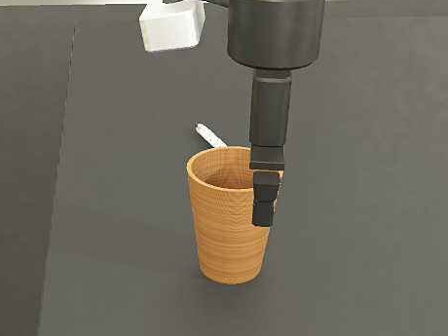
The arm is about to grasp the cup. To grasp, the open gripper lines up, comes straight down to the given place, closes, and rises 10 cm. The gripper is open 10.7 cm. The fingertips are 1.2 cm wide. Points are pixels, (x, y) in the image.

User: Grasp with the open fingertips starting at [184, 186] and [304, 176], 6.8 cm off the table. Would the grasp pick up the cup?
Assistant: No
